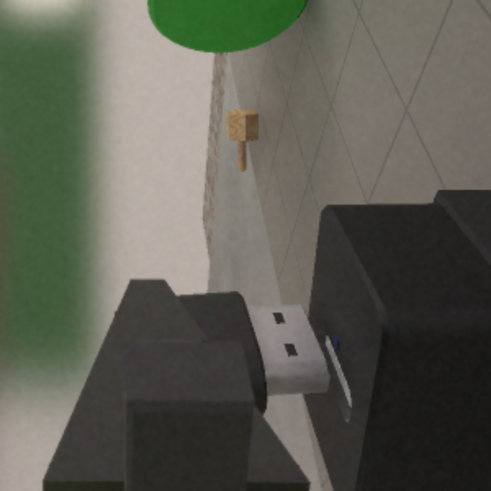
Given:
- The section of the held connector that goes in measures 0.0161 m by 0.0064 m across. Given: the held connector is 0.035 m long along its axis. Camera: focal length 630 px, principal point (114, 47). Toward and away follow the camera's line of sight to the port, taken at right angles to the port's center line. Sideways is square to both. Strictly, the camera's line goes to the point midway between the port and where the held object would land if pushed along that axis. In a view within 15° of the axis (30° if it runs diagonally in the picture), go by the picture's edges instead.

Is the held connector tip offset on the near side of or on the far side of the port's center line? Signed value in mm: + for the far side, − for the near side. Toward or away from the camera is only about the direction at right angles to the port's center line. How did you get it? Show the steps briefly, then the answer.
Tip at (313, 345), port at (333, 370)
Gap along the axis ≈ 1.7 mm
Pushed straight in, it lands at (323, 345)
Its miss has a component of 6.8 px to the far side
Scale that way ≈ 1.69 px/mm
Offset = 6.8 / 1.69 = 4.0 mm
Answer: 4.0
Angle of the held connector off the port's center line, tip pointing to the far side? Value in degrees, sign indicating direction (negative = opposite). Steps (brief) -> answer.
If it were straight, the held connector would be seen about 75° from end-on
It's seen about 74° from end-on
Its rear end leans 75 - 74 = 1° to the near side, so its tip points to the far side
Answer: 1
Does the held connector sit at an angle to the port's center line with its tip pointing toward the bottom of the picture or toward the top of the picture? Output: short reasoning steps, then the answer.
Tip at (313, 345)
10 mm back along its center line: (256, 349)
If it were straight, that would be at (256, 346)
The difference has a component of 3.2 px toward the bottom of the picture
At about 6.31 px/mm, that's 3.2 / 6.31 = 0.5 mm
Its rear end leans asin(0.5 / 10) = 3° that way, so its tip points toward the top of the picture
Answer: up
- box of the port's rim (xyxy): [318, 325, 351, 420]
